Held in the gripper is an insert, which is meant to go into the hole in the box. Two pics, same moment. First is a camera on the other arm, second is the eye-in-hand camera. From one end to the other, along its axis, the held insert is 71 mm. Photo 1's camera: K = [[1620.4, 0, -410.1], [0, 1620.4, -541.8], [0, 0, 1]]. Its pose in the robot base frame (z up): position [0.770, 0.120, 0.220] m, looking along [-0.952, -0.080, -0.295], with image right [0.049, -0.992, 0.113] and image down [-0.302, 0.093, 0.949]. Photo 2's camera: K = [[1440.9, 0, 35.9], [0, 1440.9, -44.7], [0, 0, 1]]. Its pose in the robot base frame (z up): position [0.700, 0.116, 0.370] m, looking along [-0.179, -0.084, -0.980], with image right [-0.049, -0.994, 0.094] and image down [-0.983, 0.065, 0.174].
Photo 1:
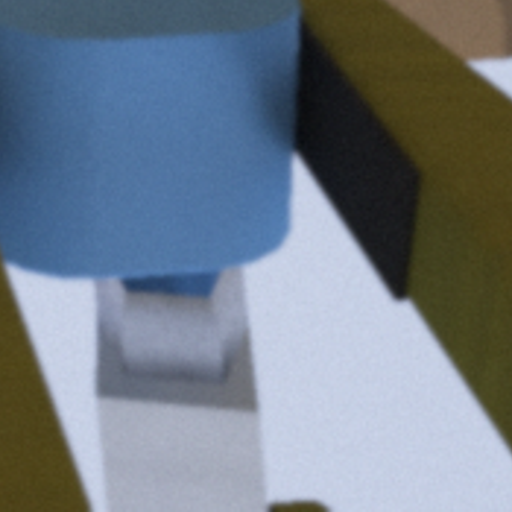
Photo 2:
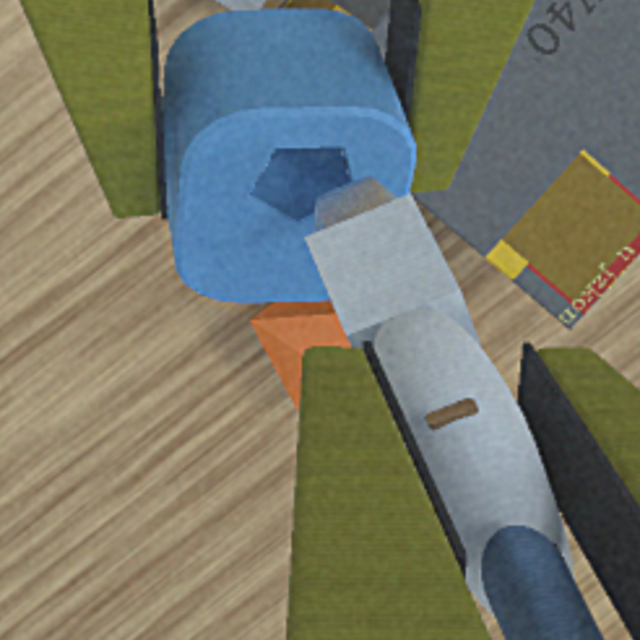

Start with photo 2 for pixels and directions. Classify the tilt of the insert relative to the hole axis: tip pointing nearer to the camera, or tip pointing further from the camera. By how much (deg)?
nearer, 5°
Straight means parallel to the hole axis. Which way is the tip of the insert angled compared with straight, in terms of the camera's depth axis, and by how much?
Toward the camera, 5°
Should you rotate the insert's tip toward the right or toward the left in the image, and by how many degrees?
Toward the right, 7°
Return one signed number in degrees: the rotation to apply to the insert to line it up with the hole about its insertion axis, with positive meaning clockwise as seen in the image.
24
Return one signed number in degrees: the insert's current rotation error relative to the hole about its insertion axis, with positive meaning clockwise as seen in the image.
-24
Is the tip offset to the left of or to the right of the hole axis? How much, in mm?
right, 3.7 mm
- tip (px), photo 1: [165, 257]
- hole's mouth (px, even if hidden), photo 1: [111, 197]
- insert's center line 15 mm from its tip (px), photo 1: [182, 449]
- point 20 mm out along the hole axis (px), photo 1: [103, 468]
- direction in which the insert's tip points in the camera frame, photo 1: [-0.14, -0.97, -0.17]
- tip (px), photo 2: [352, 208]
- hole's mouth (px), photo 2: [304, 183]
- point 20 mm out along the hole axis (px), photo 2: [348, 345]
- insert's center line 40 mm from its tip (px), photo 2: [541, 612]
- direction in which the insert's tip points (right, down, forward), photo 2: [-0.17, -0.59, 0.79]
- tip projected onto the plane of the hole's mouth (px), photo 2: [343, 177]
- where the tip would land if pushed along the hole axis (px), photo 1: [167, 198]
